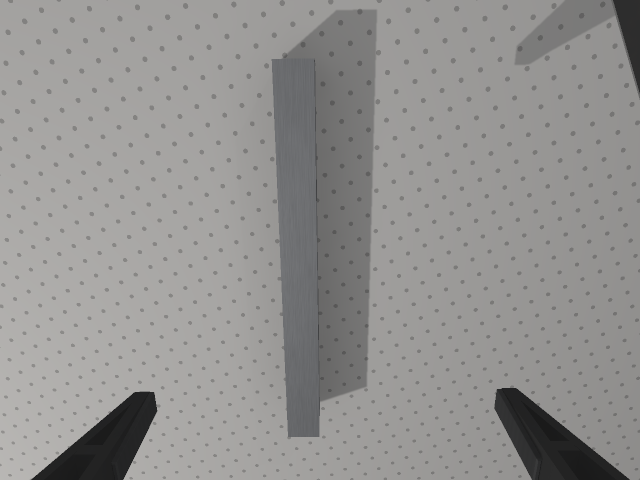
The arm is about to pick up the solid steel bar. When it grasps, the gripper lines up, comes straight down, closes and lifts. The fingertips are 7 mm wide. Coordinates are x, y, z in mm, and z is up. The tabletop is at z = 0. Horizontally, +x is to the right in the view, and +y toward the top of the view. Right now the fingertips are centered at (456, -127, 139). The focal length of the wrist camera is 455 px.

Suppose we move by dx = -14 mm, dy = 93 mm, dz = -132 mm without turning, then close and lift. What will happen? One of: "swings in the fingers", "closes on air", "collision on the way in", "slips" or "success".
swings in the fingers

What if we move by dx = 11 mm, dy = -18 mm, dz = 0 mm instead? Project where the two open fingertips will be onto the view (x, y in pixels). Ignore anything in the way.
(199, 450) and (523, 447)

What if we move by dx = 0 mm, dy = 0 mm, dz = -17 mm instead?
(173, 367) and (476, 364)

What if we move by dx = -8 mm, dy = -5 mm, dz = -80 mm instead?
(199, 295) and (413, 293)

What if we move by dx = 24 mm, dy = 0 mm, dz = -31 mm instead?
(252, 343) and (530, 340)

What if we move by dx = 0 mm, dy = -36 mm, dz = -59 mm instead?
(211, 379) and (436, 377)

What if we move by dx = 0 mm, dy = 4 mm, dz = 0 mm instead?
(154, 389) and (496, 386)

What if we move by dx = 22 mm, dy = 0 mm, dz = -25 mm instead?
(243, 353) and (531, 350)
